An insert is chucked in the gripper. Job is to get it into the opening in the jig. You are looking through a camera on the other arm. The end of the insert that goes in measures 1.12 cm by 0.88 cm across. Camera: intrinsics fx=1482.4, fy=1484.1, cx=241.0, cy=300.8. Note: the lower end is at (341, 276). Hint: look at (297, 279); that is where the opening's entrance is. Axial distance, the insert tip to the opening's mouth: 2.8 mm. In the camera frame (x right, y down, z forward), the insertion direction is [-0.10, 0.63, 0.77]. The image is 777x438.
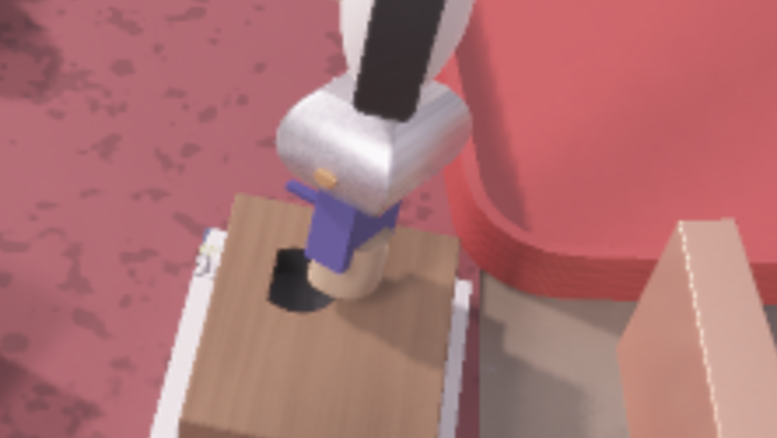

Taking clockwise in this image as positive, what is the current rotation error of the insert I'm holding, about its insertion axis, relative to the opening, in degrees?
+28°

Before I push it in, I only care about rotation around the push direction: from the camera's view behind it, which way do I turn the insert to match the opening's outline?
Counterclockwise

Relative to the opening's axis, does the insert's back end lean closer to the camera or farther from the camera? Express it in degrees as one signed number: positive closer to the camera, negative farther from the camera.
-13

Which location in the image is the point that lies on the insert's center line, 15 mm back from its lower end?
(361, 192)

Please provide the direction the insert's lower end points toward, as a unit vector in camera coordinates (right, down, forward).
[-0.15, 0.78, 0.61]

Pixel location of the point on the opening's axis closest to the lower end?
(300, 267)

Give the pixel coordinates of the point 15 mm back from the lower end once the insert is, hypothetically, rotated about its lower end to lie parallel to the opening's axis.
(358, 207)

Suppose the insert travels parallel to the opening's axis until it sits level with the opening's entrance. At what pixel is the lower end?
(338, 288)

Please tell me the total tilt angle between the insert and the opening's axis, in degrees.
13
